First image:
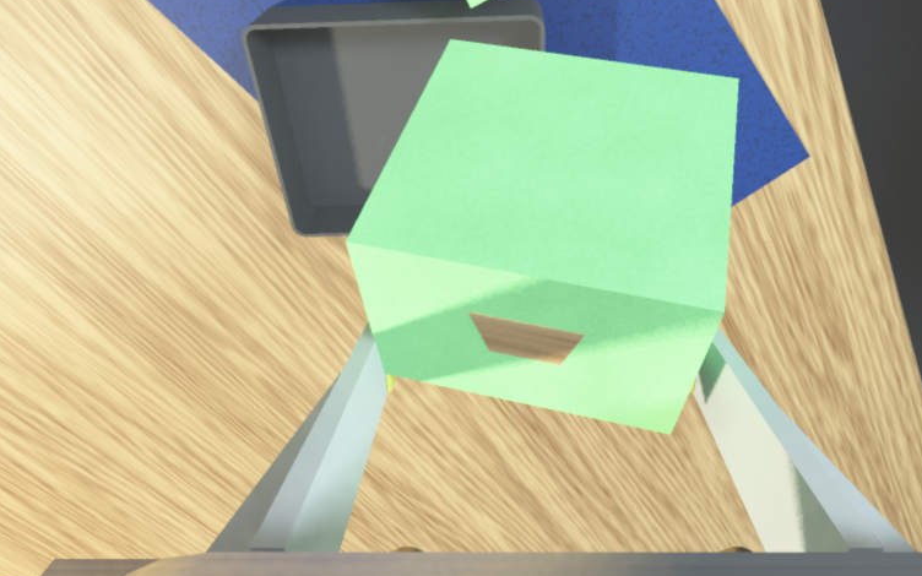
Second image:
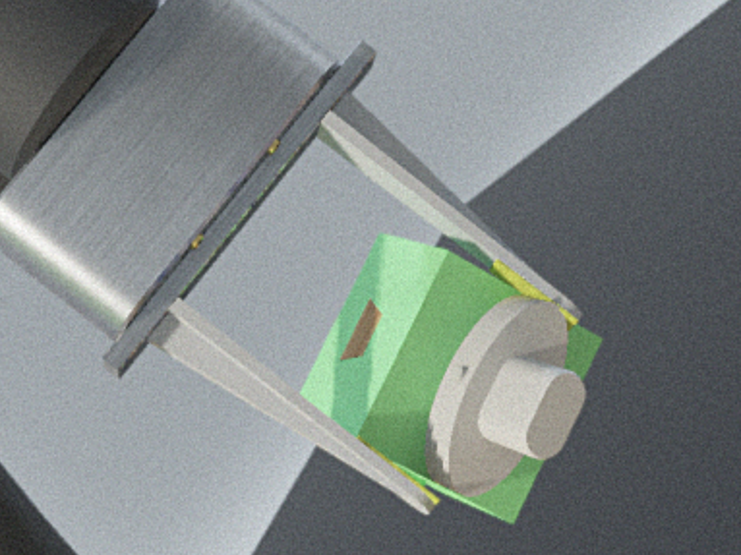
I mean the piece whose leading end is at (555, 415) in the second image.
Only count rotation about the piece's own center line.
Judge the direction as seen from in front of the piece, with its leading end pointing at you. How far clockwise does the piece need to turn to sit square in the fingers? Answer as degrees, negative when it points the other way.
14

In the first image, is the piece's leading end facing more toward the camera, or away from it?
Away

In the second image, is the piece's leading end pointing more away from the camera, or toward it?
Toward

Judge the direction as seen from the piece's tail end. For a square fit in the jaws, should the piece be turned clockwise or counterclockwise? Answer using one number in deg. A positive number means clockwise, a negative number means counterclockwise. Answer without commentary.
-14

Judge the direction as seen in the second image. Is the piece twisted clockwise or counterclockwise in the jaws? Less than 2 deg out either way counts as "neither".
Counterclockwise
